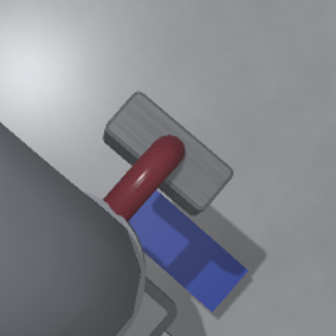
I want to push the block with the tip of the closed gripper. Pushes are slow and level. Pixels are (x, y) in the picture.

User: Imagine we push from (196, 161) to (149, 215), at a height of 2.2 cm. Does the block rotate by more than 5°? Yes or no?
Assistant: Yes
